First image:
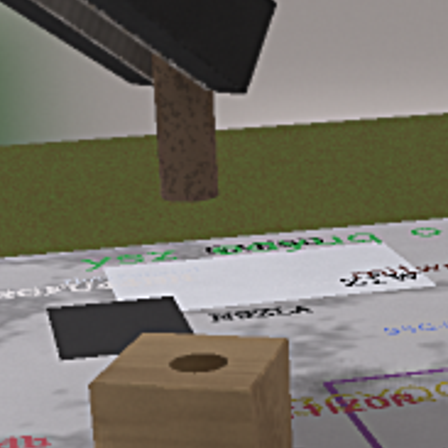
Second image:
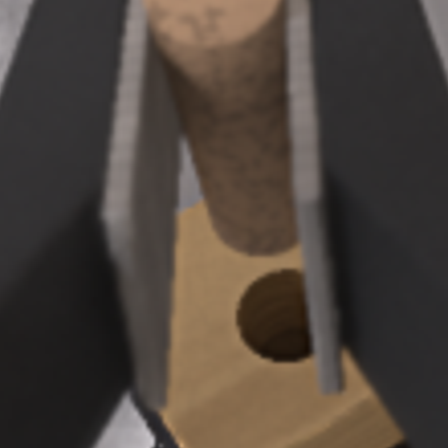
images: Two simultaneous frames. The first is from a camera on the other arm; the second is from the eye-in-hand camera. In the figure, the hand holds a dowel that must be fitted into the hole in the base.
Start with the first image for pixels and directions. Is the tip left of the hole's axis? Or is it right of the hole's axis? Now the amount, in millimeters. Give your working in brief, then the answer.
Tip at (189, 195), hole at (198, 362)
Gap along the axis ≈ 27.7 mm
Pushed straight in, it lands at (200, 363)
Its miss has a component of 1.5 px right
Scale that way ≈ 6.08 px/mm
Offset = 1.5 / 6.08 = 0.2 mm
So: 0.2 mm right
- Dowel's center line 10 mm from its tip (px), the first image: (186, 131)
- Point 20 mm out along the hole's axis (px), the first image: (191, 243)
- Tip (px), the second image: (263, 206)
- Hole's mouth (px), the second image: (286, 315)
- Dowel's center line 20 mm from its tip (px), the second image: (238, 99)
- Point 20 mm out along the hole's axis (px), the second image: (268, 241)
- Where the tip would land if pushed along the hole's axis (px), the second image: (289, 314)
